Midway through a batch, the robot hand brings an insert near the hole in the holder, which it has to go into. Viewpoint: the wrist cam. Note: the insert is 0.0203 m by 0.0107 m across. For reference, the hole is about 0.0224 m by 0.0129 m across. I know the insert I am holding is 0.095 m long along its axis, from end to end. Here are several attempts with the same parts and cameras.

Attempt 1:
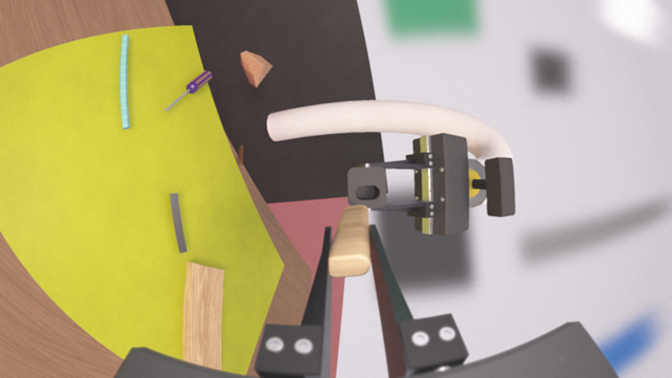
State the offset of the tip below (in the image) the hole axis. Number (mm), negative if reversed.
13.8
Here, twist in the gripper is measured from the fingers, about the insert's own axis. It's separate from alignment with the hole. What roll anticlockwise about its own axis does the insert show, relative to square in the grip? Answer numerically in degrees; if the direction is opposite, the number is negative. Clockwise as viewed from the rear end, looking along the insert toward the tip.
6
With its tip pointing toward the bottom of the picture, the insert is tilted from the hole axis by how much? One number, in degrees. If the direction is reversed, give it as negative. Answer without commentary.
-8
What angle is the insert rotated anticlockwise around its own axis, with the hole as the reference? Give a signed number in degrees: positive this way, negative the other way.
5
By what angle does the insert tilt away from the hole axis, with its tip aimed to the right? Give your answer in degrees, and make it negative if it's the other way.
5

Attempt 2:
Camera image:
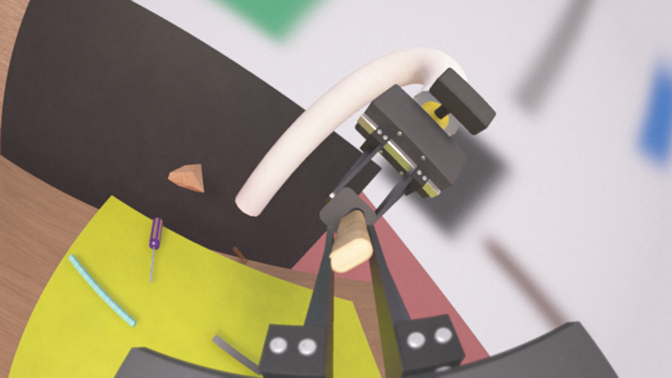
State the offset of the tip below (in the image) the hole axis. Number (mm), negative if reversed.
-0.2
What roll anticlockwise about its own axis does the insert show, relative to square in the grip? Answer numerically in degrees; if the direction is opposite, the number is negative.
30
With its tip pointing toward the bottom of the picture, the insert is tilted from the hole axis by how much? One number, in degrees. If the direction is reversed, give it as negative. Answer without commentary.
-1
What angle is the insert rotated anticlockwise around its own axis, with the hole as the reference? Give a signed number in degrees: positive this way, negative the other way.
-14
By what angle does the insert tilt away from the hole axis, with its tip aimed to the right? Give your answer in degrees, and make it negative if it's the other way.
2

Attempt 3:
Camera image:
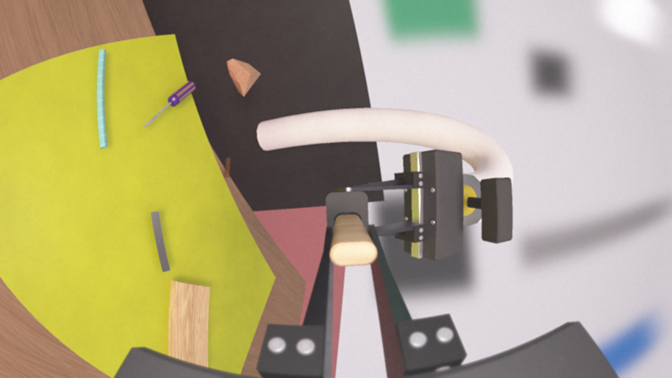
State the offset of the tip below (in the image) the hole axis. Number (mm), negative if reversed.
0.0
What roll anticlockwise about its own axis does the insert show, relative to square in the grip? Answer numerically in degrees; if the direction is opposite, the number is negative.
0
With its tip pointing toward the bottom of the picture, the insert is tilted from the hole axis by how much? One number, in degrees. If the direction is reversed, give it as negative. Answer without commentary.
0
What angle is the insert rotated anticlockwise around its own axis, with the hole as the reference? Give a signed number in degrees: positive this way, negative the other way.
0
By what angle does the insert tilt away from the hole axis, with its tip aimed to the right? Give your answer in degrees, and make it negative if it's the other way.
0

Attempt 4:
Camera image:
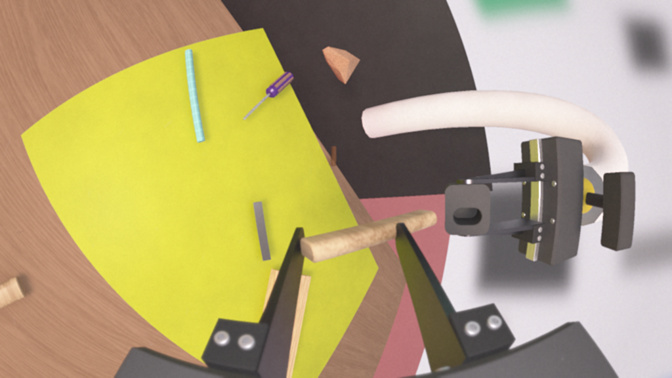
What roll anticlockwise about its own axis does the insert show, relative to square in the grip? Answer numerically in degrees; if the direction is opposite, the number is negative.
4
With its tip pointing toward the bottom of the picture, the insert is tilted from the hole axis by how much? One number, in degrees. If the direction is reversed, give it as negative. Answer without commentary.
-4
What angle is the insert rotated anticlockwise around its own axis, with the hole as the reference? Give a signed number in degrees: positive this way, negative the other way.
0
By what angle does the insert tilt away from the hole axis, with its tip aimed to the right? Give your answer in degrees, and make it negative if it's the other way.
33

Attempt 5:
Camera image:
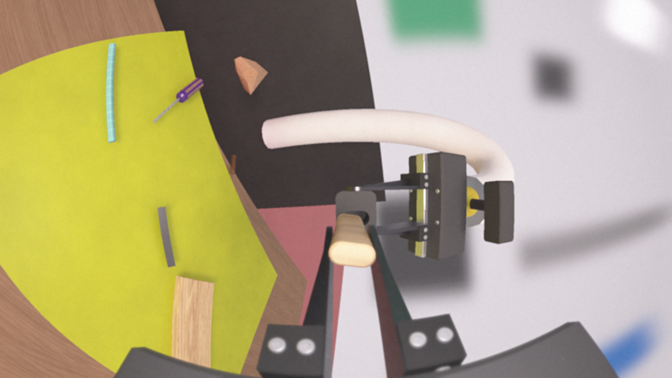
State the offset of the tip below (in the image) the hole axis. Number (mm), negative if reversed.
0.1
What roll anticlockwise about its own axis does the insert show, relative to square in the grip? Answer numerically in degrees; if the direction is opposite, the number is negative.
-10
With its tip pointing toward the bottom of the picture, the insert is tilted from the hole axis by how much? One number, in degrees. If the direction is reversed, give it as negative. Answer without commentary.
0
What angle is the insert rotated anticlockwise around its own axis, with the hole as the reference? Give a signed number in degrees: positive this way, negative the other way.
-9
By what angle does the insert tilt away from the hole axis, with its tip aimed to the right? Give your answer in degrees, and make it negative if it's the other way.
1

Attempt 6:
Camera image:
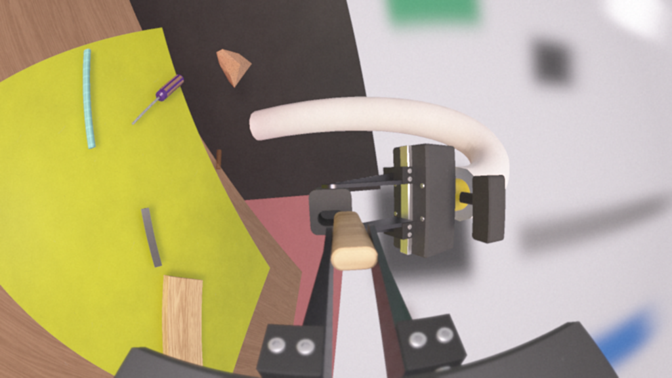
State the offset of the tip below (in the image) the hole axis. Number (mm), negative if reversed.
-0.9
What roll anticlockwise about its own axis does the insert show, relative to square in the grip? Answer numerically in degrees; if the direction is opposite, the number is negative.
0
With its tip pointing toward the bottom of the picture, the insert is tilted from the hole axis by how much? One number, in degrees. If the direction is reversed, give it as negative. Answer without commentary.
0
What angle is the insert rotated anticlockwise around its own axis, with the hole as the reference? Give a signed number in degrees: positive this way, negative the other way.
0
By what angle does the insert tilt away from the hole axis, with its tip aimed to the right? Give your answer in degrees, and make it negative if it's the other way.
-1

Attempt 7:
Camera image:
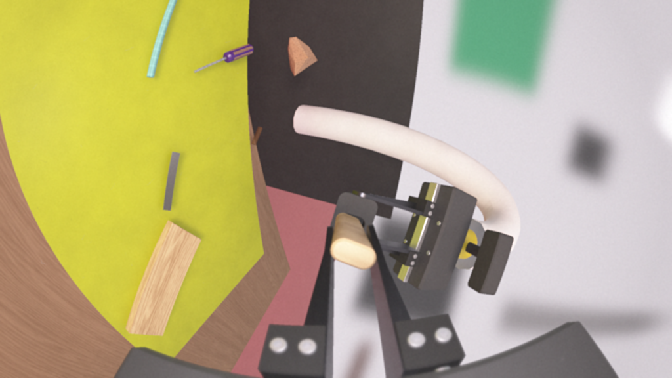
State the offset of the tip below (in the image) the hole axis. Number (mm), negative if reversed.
-2.8
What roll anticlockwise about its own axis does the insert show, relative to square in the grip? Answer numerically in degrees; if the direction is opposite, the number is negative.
-25
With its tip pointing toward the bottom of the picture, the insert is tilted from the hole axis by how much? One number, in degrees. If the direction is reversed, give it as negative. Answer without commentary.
-1
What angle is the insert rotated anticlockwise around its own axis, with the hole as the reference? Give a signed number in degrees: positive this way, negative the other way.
-5
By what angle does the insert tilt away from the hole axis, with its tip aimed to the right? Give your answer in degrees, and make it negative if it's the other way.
-3

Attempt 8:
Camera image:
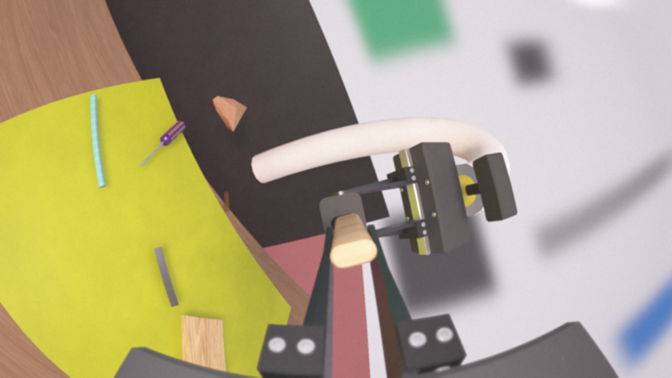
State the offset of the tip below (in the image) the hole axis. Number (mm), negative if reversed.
-1.5
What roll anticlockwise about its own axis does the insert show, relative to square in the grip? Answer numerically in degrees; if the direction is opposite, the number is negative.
12
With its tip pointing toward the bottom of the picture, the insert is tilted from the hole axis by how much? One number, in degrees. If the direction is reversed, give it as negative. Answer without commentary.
-7
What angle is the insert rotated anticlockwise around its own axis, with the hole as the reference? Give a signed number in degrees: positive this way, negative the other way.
2
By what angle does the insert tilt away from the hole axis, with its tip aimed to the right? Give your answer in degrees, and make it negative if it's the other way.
-1
